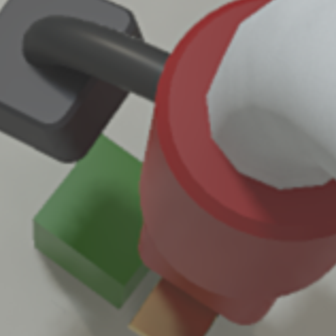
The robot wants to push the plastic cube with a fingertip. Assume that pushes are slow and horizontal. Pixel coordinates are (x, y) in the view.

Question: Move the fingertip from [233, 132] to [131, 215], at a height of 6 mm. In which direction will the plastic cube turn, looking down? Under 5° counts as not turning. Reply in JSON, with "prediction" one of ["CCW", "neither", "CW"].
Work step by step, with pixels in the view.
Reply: In the view, it goes mostly left.
The center of mass is at [110, 223]. Projected to the push's height, it's at [108, 233].
The push's line passes through the center of mass.
Pushing left, through the center of mass, slides it with almost no turn.
Answer: {"prediction": "neither"}
